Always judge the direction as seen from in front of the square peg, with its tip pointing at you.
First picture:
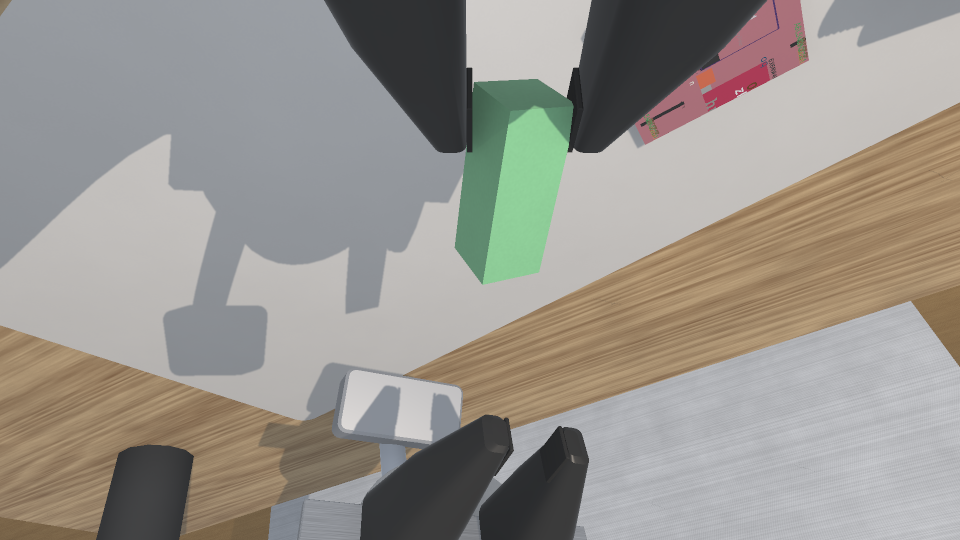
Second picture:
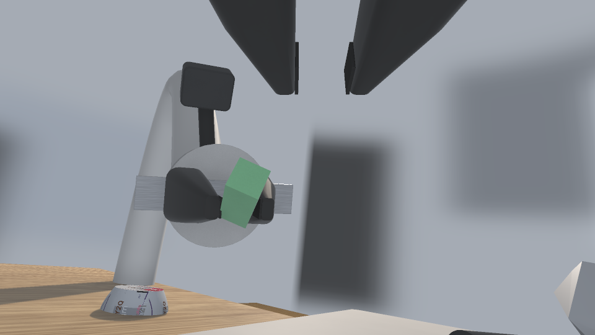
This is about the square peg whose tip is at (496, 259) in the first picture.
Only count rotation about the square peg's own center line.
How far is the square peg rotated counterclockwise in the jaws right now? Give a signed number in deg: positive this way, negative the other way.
-26

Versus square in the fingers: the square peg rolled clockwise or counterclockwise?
Clockwise
